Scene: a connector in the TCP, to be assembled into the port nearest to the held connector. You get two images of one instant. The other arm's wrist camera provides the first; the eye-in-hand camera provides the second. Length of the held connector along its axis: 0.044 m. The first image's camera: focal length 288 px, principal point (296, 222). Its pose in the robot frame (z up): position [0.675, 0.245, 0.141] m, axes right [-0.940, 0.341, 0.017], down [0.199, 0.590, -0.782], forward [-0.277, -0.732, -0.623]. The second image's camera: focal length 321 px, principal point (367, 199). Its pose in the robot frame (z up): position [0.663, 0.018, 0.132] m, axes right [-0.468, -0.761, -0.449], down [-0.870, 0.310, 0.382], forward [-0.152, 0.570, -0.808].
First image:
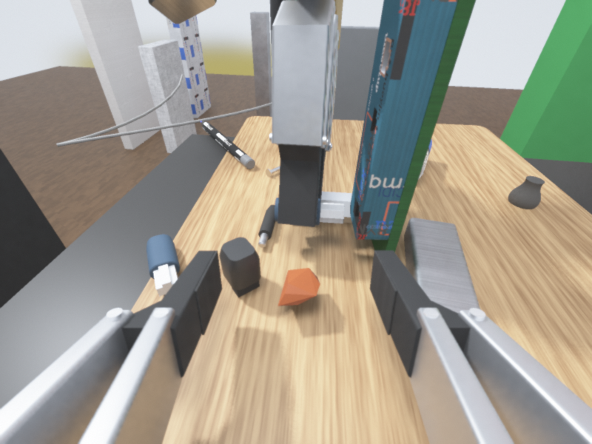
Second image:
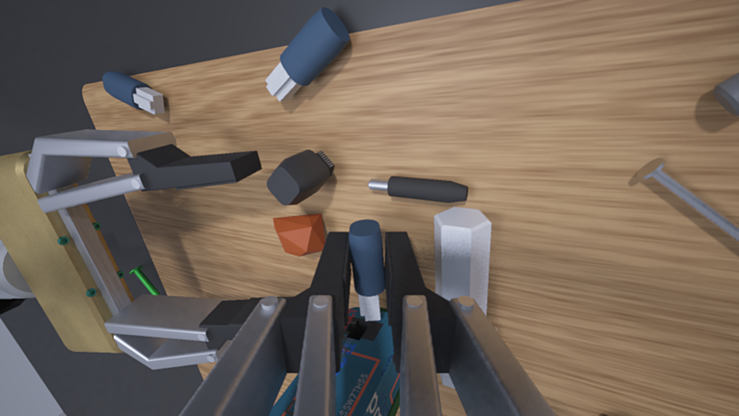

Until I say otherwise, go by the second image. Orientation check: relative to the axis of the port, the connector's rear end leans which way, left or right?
Right

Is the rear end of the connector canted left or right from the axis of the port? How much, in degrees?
Right, 5°

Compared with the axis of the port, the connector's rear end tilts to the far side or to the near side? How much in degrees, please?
Near side, 2°

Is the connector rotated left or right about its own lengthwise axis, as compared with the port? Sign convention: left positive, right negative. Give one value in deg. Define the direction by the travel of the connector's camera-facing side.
-27

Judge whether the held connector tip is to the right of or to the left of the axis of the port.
Right

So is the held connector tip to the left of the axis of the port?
No

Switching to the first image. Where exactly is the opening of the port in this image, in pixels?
(356, 211)

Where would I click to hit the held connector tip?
(343, 213)

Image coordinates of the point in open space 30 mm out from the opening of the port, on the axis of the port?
(307, 210)

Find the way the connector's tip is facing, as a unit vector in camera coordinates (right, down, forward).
[1.00, 0.06, -0.08]

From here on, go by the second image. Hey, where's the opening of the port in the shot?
(358, 329)

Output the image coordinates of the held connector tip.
(372, 311)

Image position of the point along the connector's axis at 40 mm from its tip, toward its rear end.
(365, 235)

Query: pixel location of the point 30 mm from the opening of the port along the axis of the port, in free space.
(346, 274)

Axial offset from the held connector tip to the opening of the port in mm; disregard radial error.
7 mm

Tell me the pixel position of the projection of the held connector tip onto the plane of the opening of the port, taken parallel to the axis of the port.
(375, 323)

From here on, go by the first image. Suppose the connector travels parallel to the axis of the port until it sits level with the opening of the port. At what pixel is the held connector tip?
(354, 213)
